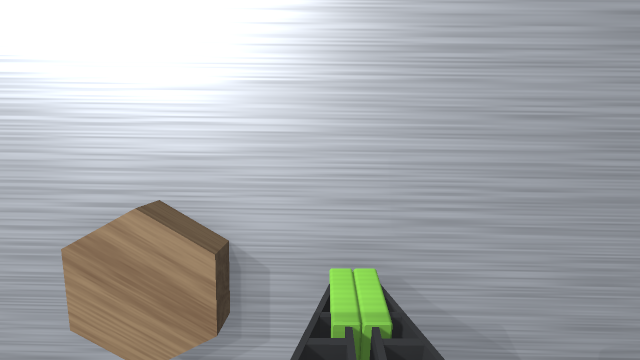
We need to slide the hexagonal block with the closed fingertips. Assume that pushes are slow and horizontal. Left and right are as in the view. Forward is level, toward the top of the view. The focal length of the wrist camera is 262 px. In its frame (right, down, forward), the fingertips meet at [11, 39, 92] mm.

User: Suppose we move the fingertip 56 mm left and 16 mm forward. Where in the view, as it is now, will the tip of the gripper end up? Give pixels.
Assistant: [190, 246]

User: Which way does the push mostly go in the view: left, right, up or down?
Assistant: left

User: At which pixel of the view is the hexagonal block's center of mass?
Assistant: [152, 283]

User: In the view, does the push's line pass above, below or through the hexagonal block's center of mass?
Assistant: Above it

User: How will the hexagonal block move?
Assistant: It slides, and turns counterclockwise by about 10° (seen from above).
